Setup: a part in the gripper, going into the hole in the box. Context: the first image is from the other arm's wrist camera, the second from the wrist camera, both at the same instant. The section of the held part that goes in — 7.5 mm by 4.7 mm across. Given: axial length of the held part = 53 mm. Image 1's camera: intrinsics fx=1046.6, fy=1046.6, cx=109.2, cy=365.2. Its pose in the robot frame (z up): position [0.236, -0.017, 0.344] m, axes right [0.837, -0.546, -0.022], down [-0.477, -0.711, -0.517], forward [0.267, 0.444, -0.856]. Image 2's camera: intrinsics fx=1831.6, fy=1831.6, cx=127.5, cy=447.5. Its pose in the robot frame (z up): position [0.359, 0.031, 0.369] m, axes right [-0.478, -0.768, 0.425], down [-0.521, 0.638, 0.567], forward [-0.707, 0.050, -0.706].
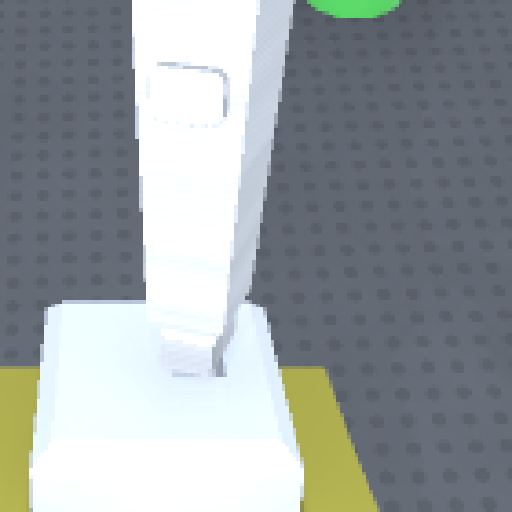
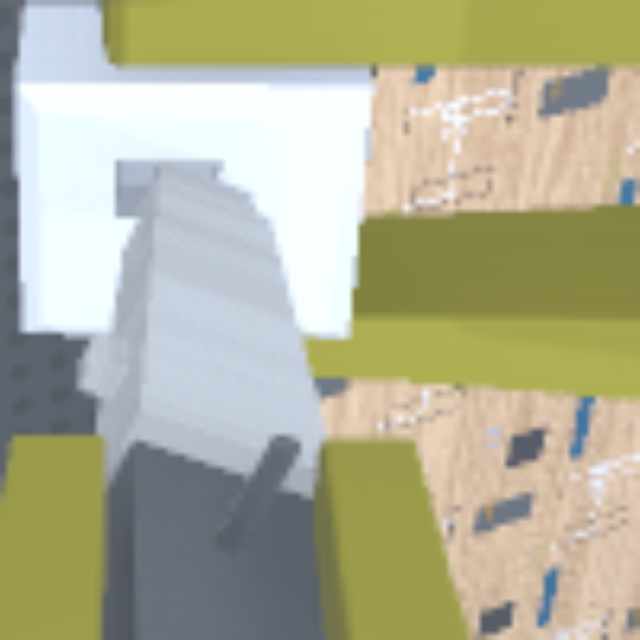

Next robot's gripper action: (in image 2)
Turn the part 22° counterclockwise, as seen from its back end. Move the part 2.0 mm left. Then slide it straight in.
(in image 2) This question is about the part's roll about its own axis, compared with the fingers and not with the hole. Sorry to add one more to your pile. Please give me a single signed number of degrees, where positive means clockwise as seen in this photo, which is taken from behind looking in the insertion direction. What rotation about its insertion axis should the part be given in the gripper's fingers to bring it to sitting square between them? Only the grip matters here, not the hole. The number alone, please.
-22
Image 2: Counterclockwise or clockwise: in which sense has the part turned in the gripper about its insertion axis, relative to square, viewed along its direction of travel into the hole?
Clockwise
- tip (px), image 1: (197, 352)
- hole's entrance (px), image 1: (195, 354)
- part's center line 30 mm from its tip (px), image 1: (216, 14)
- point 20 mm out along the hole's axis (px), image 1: (206, 150)
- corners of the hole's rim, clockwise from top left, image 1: (167, 332), (218, 332), (226, 377), (171, 377)
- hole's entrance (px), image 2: (167, 189)
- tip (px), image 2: (194, 200)
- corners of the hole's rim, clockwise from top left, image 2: (116, 159), (219, 161), (217, 218), (116, 216)
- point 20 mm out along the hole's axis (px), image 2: (170, 334)
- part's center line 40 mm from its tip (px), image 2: (208, 540)
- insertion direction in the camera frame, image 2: [0.01, -0.60, 0.80]
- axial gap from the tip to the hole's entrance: 1.5 mm
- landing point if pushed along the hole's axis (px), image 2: (194, 190)
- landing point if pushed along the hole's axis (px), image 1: (197, 366)
